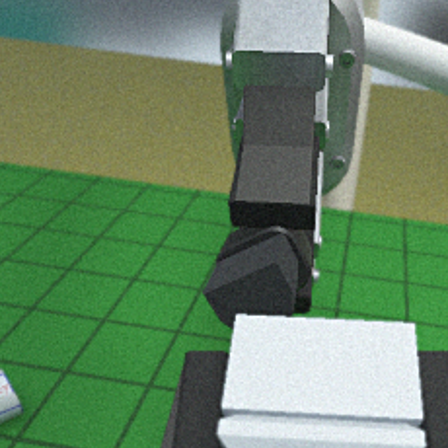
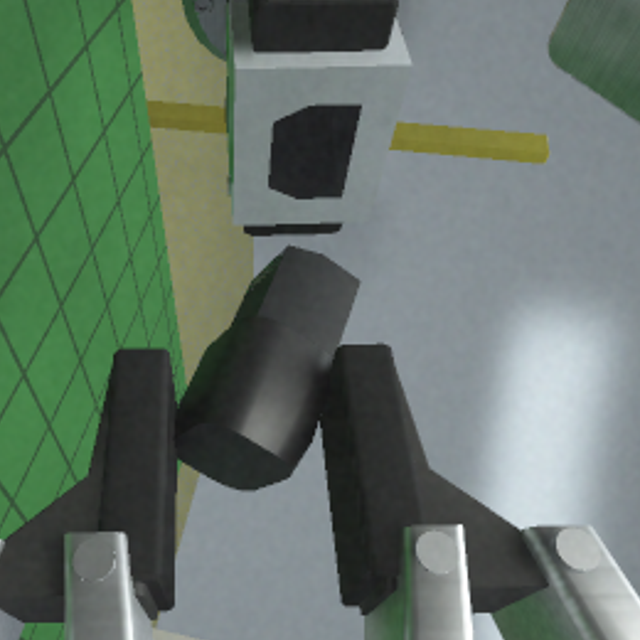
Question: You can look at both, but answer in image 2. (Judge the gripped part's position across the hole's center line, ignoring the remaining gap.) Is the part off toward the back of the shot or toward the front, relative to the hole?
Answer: Toward the back
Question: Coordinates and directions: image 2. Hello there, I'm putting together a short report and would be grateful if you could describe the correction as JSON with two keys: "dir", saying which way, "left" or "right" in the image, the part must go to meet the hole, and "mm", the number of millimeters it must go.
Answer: {"dir": "right", "mm": 4.8}
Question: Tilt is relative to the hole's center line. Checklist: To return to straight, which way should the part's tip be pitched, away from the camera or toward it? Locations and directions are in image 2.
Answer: The tip should be pitched 6° toward the camera.
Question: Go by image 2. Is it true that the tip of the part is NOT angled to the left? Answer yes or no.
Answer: yes
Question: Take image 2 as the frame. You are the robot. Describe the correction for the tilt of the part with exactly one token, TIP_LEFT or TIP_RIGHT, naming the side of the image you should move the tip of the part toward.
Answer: TIP_LEFT
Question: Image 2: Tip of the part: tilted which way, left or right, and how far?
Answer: 22° to the right
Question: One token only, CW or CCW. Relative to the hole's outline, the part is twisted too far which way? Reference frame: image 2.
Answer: CW
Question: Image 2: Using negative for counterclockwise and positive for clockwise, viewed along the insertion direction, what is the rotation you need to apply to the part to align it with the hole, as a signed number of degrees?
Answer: -28°
